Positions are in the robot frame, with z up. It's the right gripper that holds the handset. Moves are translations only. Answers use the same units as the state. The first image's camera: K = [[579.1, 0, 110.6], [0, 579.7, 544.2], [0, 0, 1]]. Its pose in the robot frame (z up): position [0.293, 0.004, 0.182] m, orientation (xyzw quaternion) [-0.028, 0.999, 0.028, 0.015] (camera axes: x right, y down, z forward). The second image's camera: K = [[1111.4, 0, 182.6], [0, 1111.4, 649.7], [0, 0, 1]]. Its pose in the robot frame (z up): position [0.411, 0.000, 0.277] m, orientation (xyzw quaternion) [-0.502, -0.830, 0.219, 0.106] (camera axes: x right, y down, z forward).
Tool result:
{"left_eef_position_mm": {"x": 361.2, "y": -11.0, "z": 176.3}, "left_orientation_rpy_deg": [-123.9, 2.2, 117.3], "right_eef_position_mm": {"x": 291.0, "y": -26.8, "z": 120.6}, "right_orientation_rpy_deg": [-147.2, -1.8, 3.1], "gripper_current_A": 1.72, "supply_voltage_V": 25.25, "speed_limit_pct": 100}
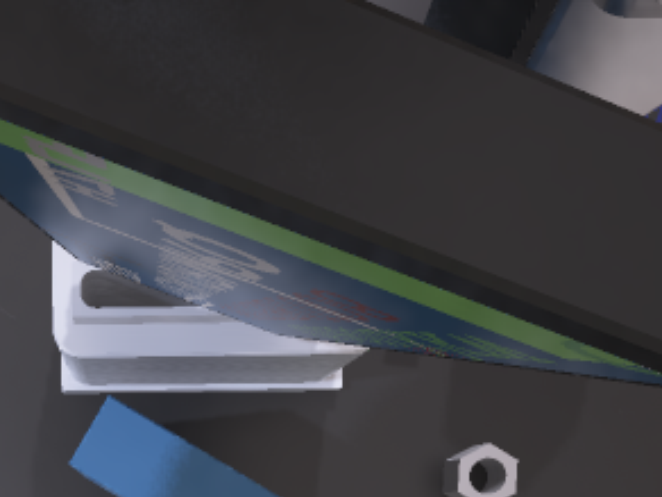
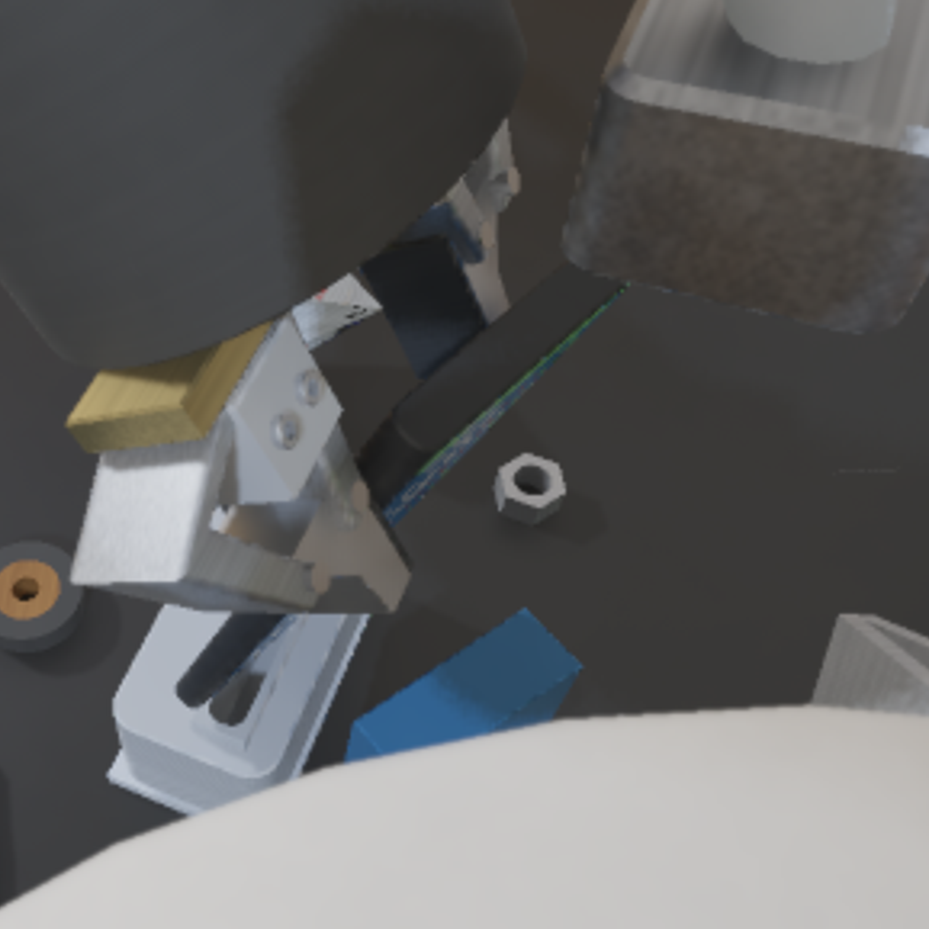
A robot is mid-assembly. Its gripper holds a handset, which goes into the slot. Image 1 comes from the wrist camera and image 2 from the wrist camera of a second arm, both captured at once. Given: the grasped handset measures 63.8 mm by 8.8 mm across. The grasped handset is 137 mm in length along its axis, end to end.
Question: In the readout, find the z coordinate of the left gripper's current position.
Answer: 176.3 mm
